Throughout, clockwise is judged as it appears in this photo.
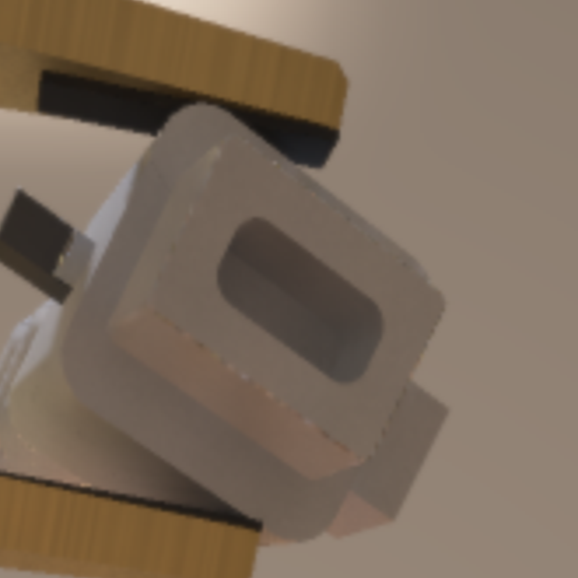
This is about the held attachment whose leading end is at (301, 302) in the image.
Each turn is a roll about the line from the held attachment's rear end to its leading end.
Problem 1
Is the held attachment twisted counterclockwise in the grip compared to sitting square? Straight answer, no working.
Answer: No

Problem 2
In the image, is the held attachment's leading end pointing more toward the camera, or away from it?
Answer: Toward
